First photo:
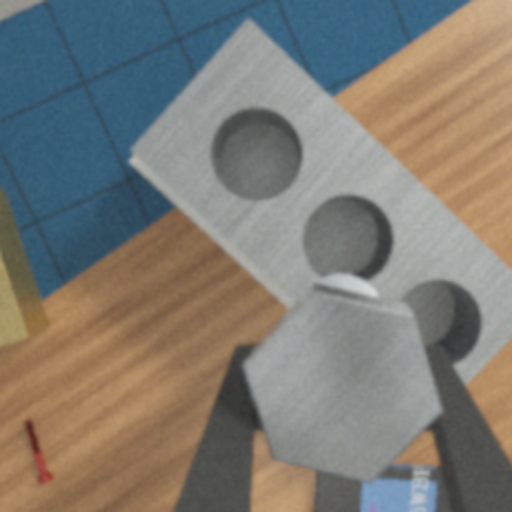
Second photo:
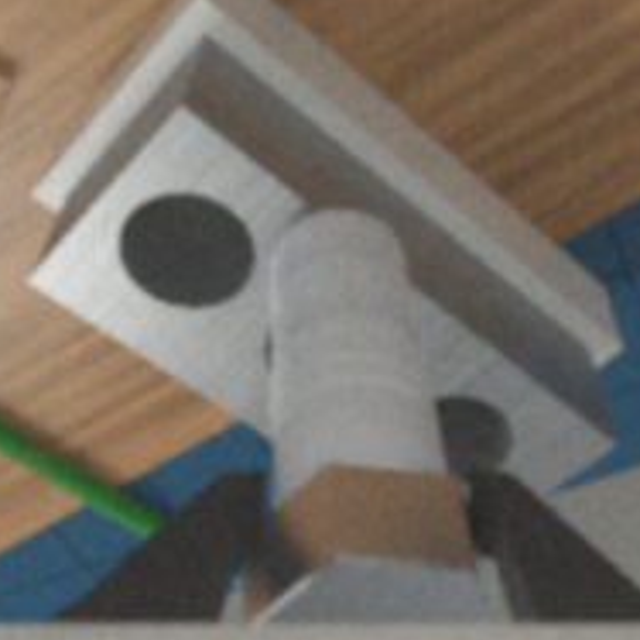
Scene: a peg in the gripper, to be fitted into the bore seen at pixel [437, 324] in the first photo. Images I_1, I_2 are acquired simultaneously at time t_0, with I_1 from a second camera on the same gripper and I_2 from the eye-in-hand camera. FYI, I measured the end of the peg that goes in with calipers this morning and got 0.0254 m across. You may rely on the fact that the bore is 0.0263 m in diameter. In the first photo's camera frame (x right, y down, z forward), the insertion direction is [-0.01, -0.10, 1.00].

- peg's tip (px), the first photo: (340, 318)
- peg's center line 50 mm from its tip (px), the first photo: (340, 350)
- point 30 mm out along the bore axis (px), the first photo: (464, 341)
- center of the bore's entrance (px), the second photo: (187, 252)
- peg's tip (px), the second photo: (337, 267)
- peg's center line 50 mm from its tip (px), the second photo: (357, 450)
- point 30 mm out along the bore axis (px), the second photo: (162, 350)
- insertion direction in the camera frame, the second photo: [0.00, -0.59, 0.80]
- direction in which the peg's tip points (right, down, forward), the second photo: [-0.08, -0.59, 0.80]
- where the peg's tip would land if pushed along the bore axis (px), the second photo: (337, 261)
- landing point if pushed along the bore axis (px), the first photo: (339, 317)

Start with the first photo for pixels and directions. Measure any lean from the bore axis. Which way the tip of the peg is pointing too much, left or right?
It points too much to the right.

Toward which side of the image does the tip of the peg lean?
Right

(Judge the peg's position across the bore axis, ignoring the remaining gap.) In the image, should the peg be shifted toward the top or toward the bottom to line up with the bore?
Toward the bottom

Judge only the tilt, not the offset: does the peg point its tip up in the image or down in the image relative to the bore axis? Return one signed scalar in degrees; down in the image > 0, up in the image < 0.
0

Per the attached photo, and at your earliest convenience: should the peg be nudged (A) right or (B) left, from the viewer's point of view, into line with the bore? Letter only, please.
A
